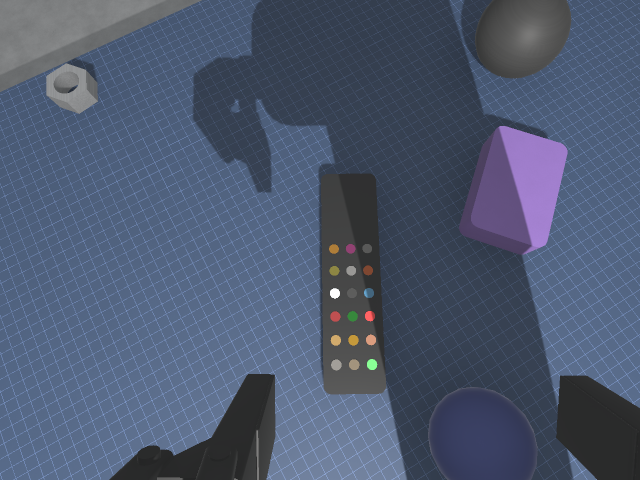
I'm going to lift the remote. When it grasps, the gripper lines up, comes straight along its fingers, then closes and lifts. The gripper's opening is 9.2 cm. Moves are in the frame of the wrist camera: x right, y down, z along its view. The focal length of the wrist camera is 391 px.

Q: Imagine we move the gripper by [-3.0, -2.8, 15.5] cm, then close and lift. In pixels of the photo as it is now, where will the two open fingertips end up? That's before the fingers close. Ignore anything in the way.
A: [258, 275] and [385, 275]

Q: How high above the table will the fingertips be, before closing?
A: 1.2 cm

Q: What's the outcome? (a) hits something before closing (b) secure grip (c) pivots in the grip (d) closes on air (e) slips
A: b
